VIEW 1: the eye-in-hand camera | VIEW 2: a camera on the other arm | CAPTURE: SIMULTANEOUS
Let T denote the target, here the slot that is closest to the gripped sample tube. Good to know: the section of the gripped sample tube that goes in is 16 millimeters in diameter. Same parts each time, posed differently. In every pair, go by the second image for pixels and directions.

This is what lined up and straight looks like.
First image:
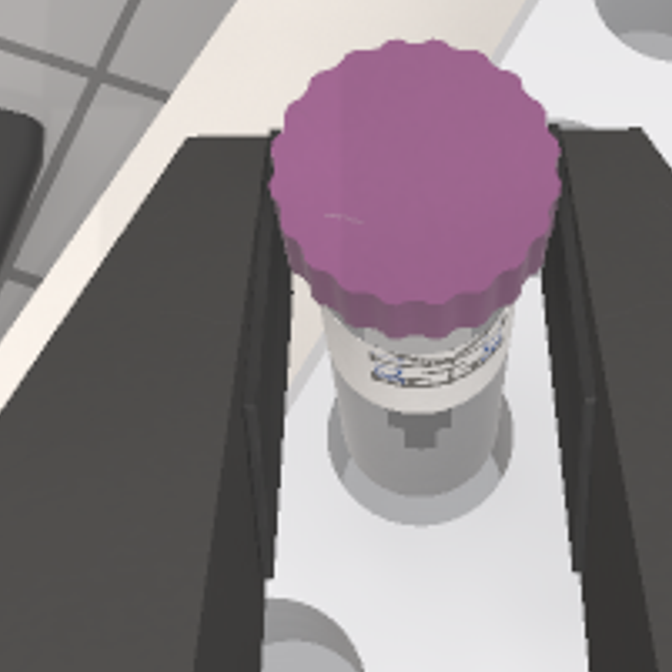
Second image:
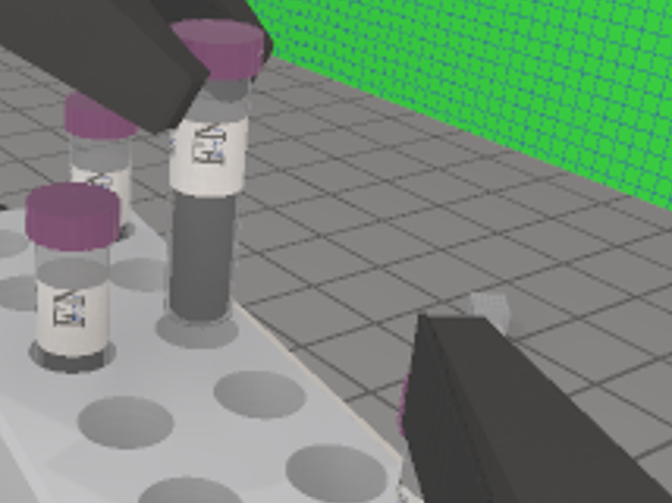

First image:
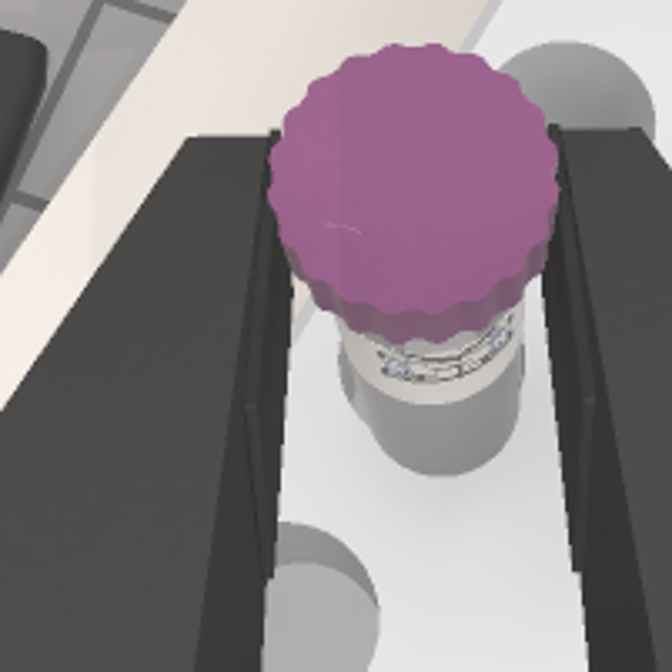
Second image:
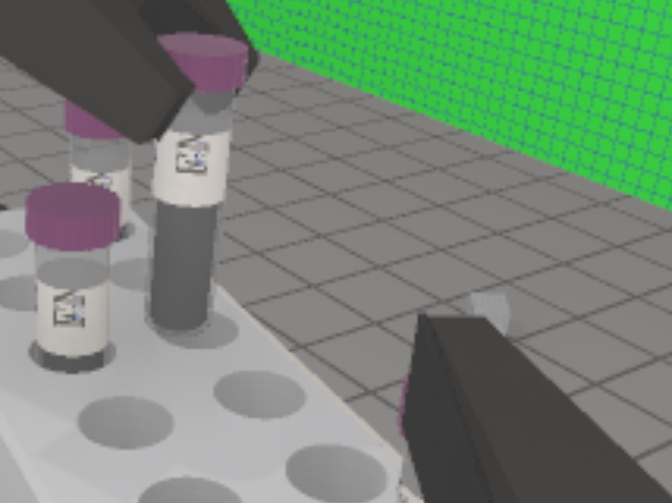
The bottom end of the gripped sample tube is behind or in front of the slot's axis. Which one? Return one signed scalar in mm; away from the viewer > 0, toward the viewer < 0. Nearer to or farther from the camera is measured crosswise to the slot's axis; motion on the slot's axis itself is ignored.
2
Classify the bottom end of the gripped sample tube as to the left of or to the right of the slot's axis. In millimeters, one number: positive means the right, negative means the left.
-5
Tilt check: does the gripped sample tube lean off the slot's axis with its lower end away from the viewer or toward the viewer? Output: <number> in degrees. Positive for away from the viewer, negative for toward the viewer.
-2
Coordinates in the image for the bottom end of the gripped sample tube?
(177, 322)
